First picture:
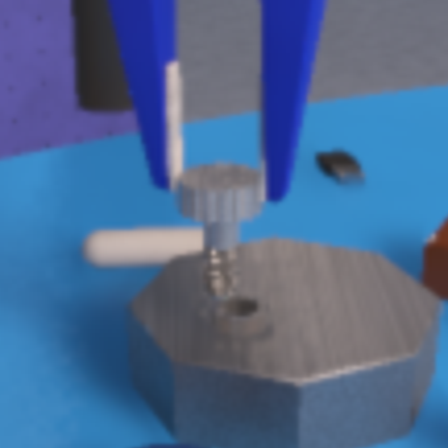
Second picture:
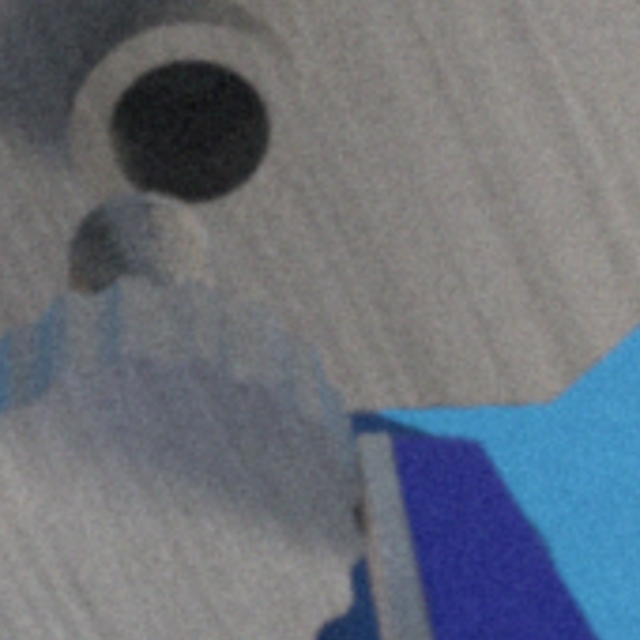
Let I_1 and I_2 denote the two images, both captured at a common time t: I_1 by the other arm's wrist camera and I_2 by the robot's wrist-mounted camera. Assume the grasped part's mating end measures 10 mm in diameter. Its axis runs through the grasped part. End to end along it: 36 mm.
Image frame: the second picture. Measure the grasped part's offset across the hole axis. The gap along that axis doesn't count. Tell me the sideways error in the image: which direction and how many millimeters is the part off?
Left, 4.4 mm
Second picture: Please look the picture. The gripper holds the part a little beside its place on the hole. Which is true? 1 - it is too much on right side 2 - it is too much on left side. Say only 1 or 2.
2
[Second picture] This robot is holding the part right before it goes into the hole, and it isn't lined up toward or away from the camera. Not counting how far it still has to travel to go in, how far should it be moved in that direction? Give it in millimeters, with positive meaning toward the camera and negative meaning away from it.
+5.2 mm
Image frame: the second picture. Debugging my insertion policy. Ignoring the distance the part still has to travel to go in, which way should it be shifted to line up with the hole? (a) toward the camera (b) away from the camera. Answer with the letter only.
a
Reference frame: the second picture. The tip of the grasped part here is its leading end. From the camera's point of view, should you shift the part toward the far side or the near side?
The near side
